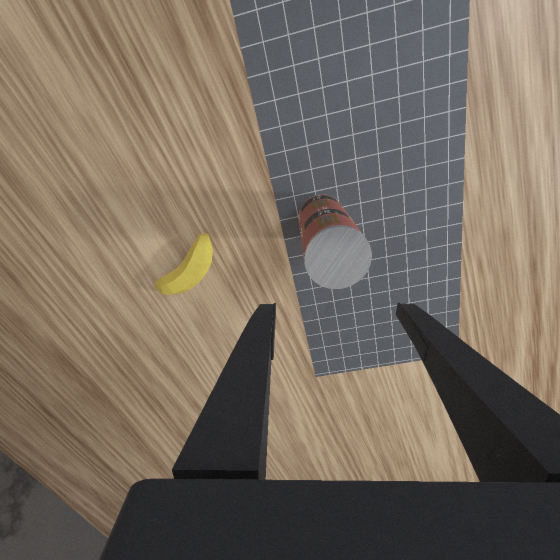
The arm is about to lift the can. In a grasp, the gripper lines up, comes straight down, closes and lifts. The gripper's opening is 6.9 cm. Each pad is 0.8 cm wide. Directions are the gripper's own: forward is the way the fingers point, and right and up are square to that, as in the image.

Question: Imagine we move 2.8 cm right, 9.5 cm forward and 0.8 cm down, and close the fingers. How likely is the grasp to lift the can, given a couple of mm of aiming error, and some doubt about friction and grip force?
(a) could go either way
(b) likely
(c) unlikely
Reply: c

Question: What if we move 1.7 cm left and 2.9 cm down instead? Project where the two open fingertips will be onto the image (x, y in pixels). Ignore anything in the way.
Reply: (248, 349) and (361, 349)

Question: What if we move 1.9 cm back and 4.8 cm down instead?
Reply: (276, 394) and (394, 395)

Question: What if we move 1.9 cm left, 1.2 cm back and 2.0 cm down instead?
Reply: (241, 348) and (363, 348)

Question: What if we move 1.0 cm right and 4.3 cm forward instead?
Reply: (292, 276) and (391, 276)
